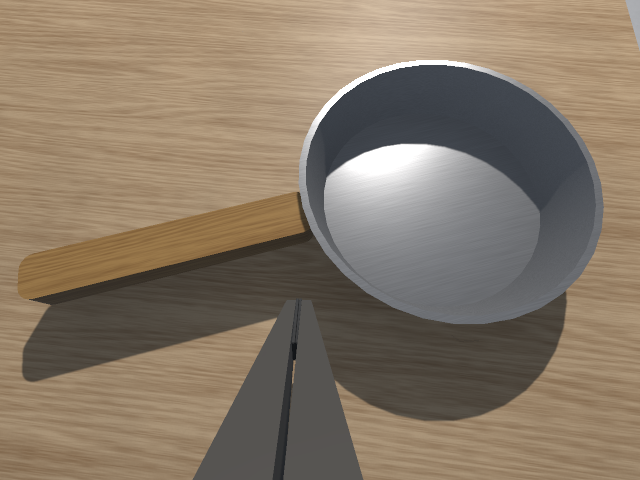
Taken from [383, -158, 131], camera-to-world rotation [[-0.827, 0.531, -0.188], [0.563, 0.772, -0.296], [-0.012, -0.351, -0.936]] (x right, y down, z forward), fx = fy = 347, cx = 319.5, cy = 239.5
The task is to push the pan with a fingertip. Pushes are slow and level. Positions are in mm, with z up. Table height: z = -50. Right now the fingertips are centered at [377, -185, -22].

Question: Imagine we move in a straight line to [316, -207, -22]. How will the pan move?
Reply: It slides, and turns clockwise by about 5° (seen from above).
